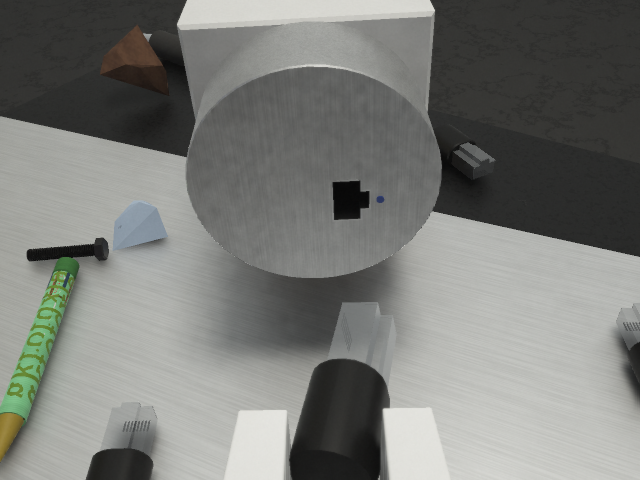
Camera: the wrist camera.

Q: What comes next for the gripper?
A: Swing the gripped Ethernet connector's rear end 14 deg right, pivoting on its tip. Turn it 10 deg clockwise, as seen from its rear end. Shift the gripped Ethernet connector 1 mm left and 7 mm farther from the camera. Then guide it straight in.
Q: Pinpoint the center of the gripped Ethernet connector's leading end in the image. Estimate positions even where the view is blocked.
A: (365, 323)
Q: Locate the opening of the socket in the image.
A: (346, 200)
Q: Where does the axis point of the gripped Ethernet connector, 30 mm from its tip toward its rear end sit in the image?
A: (334, 469)
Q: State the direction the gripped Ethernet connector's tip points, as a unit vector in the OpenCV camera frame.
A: [0.21, -0.62, 0.75]
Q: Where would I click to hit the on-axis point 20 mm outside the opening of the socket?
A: (352, 252)
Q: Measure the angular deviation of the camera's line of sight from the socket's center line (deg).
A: 36 deg
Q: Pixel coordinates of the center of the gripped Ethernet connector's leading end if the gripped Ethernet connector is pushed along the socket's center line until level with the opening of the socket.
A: (349, 178)
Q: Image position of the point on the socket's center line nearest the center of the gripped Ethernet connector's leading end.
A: (361, 348)
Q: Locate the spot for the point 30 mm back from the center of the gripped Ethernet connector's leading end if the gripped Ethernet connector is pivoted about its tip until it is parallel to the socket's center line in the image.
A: (382, 473)
